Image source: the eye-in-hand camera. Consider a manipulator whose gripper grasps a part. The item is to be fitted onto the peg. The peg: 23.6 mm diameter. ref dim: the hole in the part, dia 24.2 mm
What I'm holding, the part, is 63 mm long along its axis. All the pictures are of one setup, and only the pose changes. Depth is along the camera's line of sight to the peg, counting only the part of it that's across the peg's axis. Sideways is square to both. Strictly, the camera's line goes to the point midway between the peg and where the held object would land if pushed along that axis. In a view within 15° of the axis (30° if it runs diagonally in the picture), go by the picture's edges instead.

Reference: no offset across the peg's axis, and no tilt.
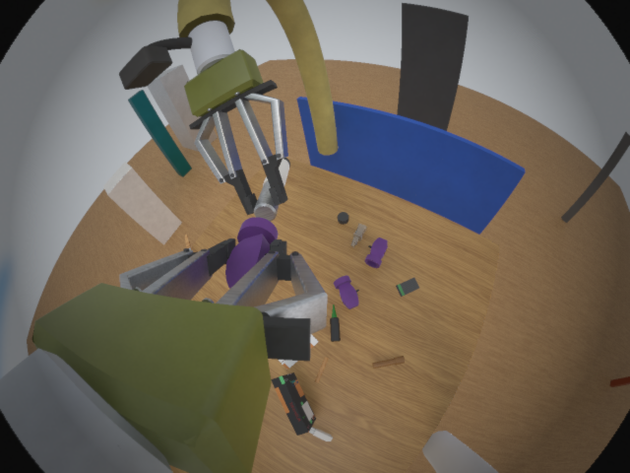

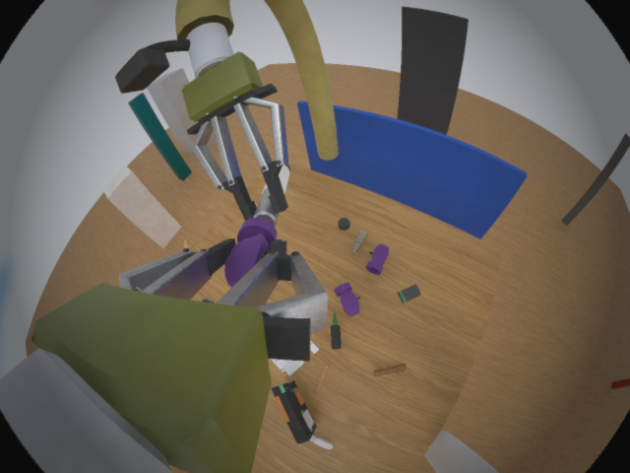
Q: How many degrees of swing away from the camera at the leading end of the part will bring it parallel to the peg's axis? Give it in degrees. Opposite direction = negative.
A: -5
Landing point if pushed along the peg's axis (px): (262, 222)

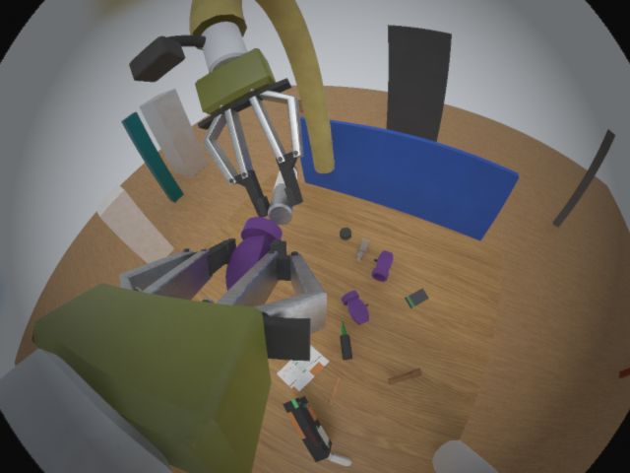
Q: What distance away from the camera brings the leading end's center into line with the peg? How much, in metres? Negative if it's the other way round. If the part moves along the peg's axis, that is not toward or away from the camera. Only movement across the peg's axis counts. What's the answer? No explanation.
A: -0.0092
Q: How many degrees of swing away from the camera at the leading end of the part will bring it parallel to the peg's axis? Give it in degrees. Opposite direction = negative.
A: 20
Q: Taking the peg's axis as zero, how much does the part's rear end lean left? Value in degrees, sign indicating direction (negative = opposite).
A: 6
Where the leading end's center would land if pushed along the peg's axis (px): (266, 221)

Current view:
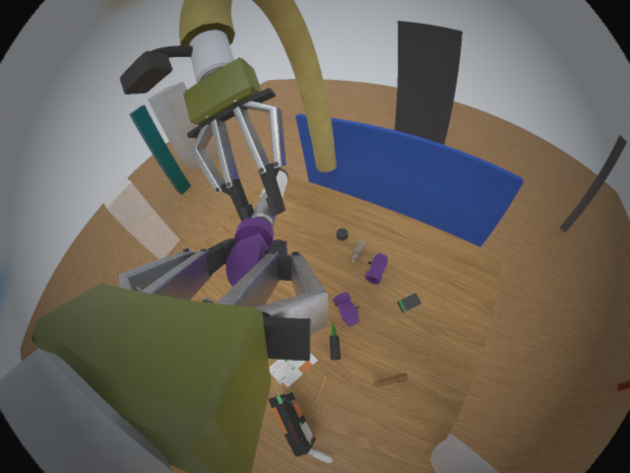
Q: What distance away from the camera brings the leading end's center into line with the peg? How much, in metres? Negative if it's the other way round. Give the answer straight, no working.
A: -0.0013
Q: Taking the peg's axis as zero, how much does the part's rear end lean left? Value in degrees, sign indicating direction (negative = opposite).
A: -6
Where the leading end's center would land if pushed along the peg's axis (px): (258, 224)

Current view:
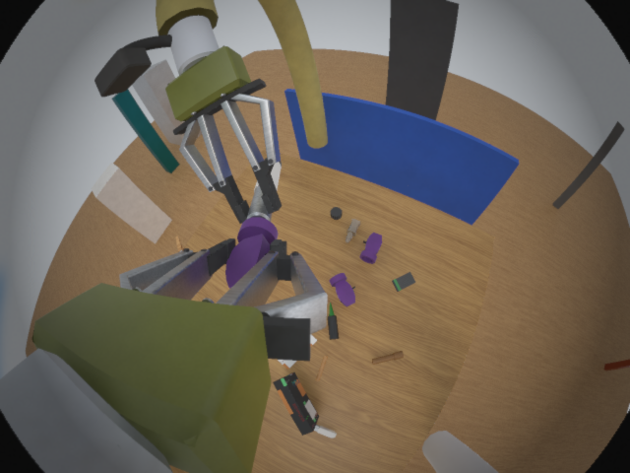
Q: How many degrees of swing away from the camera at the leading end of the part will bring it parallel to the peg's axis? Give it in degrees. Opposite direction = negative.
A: -2
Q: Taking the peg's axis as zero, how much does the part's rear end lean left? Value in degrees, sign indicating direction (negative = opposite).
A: 4
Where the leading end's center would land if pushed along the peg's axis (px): (260, 223)
